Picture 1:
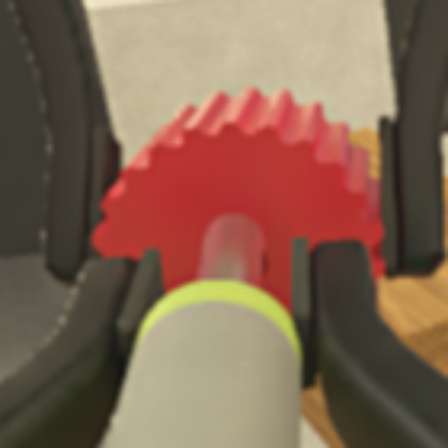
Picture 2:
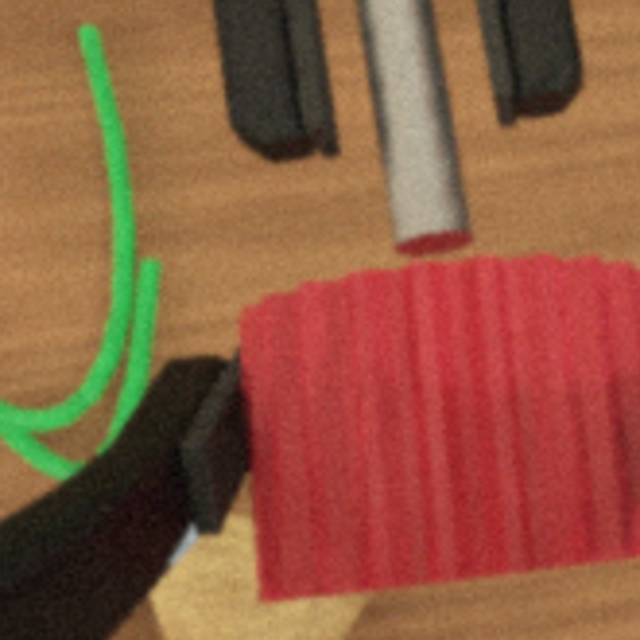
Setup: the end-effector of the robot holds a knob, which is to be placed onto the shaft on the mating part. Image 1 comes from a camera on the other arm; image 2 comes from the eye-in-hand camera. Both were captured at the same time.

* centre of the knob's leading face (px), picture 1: [237, 264]
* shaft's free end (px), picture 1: [234, 241]
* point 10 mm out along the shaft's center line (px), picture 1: [238, 211]
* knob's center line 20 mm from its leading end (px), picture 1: [255, 215]
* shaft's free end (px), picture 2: [434, 244]
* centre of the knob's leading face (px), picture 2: [450, 302]
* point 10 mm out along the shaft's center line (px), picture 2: [454, 363]
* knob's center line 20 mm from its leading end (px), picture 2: [474, 543]
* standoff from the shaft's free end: 3.9 mm
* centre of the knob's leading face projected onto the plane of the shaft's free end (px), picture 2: [443, 257]
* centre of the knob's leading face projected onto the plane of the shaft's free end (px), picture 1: [236, 277]

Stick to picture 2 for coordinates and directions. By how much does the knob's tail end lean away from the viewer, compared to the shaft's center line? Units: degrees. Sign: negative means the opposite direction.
4

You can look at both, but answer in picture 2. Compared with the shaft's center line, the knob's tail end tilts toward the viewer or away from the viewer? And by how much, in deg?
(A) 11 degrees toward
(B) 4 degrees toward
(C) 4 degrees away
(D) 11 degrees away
C

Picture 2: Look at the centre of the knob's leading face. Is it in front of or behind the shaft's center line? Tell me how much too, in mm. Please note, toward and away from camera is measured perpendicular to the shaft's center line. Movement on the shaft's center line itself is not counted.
behind, 4.4 mm

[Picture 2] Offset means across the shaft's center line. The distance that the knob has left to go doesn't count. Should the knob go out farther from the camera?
No
